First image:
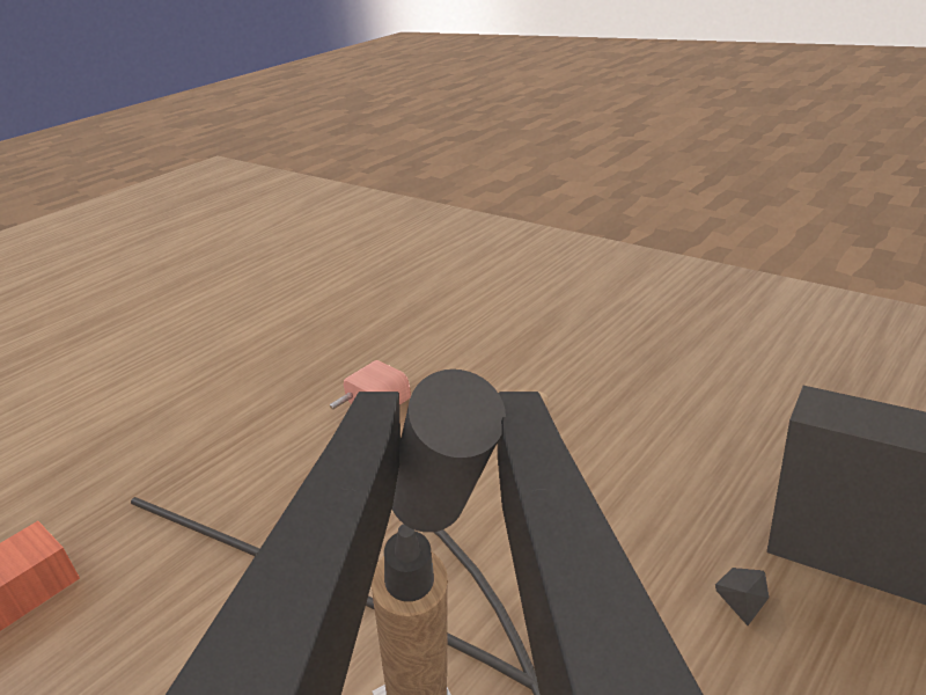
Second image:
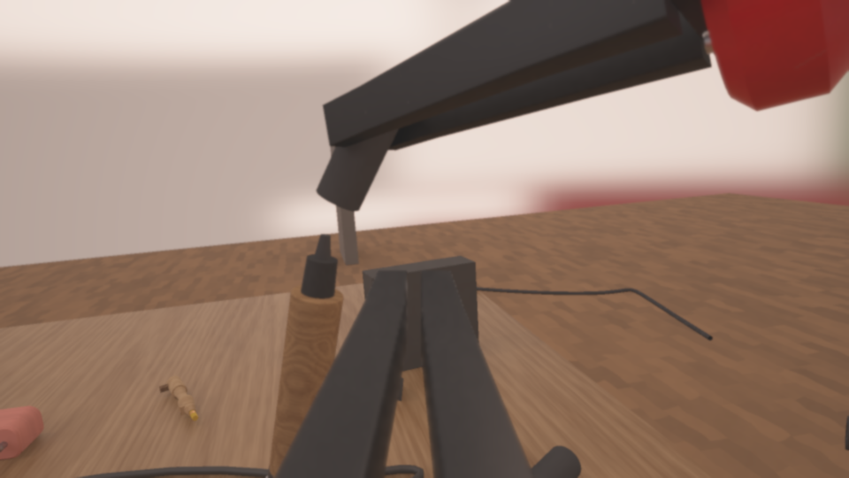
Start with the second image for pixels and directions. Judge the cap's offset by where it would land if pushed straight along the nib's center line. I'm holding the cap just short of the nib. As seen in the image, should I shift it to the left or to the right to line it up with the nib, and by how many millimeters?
To the left, 2.9 mm

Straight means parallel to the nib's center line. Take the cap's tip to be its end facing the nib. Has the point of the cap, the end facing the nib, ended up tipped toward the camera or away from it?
Away from it

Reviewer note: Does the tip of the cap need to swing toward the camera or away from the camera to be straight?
The tip needs to swing 4° toward the camera.

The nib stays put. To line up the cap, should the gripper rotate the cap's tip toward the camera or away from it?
Rotate the tip 4° toward the camera.

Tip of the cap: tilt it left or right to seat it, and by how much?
Right by 16°

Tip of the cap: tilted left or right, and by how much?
Left by 16°

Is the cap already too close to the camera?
No
